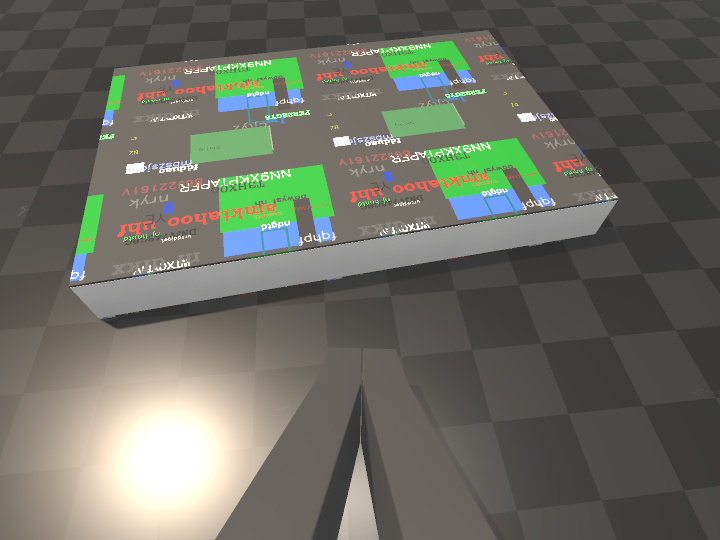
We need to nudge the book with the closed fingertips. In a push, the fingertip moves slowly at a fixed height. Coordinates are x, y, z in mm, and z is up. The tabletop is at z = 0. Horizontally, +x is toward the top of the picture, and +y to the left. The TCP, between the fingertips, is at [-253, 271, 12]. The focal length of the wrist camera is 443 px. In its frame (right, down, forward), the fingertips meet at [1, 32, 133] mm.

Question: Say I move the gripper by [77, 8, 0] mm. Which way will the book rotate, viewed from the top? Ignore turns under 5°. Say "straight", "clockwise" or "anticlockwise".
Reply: straight

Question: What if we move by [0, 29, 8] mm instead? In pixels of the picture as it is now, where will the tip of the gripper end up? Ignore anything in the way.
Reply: [261, 364]

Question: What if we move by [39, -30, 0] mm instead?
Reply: [446, 271]

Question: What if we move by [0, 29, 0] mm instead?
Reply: [265, 375]

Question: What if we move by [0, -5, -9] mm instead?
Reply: [377, 386]
